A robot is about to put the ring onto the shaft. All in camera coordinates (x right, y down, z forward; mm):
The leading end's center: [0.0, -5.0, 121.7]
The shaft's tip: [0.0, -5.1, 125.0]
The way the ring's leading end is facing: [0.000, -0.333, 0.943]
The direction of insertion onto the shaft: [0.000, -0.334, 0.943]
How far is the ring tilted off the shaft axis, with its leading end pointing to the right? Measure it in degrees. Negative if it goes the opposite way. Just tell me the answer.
0

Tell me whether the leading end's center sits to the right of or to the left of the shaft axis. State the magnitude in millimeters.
0 mm

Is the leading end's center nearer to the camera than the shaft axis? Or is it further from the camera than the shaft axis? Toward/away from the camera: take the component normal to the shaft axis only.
nearer

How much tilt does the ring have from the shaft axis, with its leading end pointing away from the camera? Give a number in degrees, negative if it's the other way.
0
